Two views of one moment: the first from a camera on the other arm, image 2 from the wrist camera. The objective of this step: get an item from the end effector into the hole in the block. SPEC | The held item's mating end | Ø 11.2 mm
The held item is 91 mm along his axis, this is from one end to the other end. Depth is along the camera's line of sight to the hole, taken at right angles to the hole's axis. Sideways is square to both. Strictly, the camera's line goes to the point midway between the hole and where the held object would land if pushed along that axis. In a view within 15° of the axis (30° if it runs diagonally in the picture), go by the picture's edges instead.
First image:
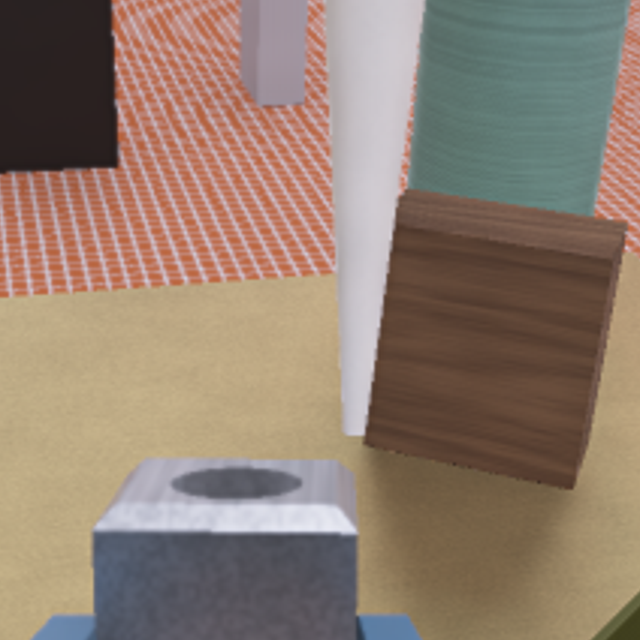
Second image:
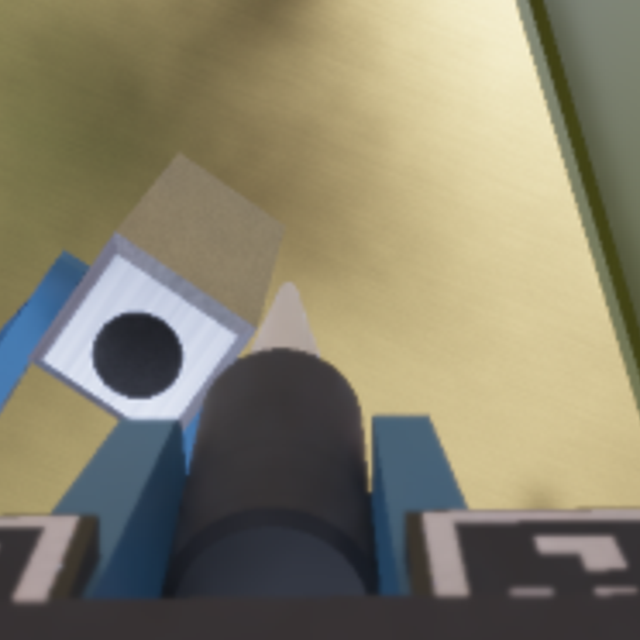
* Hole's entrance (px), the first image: (236, 482)
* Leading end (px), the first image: (354, 433)
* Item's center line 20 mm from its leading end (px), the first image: (362, 241)
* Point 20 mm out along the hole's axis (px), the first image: (234, 262)
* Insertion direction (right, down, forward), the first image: [0.00, 0.97, 0.23]
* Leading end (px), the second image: (288, 290)
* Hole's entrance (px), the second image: (137, 355)
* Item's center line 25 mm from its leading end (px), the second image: (285, 345)
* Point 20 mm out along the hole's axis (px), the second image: (111, 404)
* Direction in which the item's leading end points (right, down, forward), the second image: [-0.02, -0.21, 0.98]
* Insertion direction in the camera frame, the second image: [0.02, -0.21, 0.98]
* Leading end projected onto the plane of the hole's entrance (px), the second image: (288, 289)
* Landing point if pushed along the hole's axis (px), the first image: (353, 440)

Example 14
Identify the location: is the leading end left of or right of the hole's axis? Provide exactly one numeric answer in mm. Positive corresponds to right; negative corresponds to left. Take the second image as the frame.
15.2

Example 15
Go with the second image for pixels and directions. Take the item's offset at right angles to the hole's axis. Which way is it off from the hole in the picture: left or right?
Right

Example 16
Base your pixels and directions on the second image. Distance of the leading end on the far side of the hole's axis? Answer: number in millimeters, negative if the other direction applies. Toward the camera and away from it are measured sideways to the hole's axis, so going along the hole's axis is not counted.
-15.6

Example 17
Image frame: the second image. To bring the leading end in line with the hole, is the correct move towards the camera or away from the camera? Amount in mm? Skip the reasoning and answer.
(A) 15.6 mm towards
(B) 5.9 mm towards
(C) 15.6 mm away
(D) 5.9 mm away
C

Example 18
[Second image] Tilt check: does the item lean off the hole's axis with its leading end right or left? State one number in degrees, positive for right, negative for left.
-2.1
